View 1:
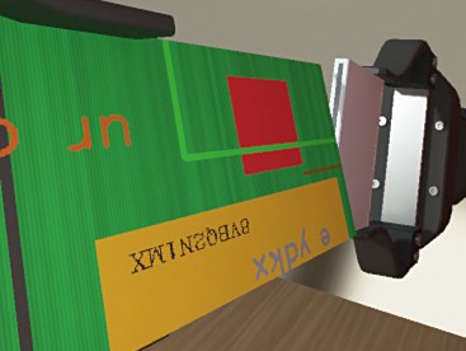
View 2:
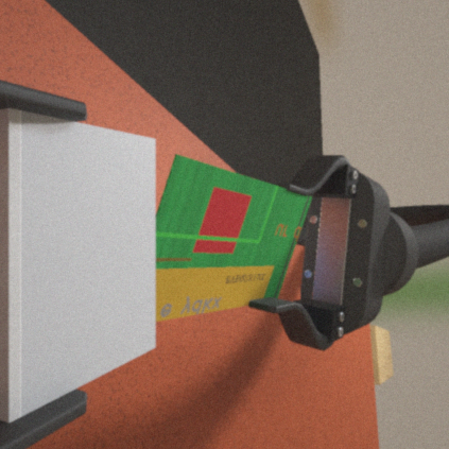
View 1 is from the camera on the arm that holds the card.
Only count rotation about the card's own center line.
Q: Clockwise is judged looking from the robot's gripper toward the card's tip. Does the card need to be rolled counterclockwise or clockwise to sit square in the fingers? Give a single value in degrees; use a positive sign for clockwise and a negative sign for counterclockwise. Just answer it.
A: +14.6

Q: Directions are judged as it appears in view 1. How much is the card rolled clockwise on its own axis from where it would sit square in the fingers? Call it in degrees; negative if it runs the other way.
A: -14.6

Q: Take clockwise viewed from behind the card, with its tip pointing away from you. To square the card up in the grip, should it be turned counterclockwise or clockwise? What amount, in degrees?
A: clockwise, 14.6 deg

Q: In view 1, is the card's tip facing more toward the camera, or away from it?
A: away

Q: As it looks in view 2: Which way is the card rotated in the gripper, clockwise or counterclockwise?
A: clockwise
